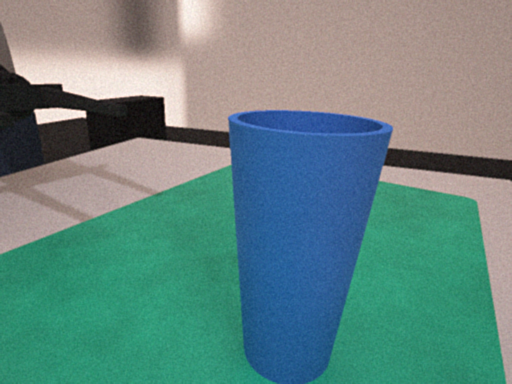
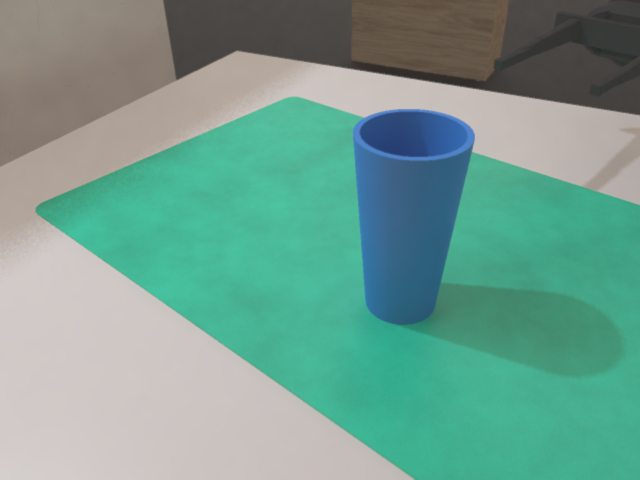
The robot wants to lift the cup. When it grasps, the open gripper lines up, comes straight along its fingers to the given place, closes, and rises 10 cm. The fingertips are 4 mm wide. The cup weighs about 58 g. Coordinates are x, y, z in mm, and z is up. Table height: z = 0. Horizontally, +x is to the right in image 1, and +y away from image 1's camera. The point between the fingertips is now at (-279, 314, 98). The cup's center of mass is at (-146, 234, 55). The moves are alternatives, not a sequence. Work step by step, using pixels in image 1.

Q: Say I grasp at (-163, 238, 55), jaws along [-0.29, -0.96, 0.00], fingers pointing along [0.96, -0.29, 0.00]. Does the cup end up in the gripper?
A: Open fingertips: (232, 286) and (274, 217)
Their height above the table: 55 mm
Way in: clear.
The fingers overlap it by 9 mm from their tips.
They only catch its edge, so the first finger pushes it aside.
Answer: No

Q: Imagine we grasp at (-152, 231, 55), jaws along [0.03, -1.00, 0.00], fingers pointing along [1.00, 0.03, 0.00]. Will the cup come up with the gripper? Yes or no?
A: Open fingertips: (277, 222) and (294, 303)
Their height above the table: 55 mm
Way in: clear.
The fingers overlap it by 20 mm from their tips.
Width at the pads: 49 mm
Once gripped, the pads press on it about 20° from head-on.
Weight: about 58 g
Center of mass: (295, 250)
The pads can hold that.
Answer: Yes

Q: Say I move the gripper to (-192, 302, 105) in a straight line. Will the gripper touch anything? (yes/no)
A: Path of the gripper's tip: (72, 115) to (210, 112)
Height above the table: 98 mm to 105 mm
Nothing is in the way.
Answer: no
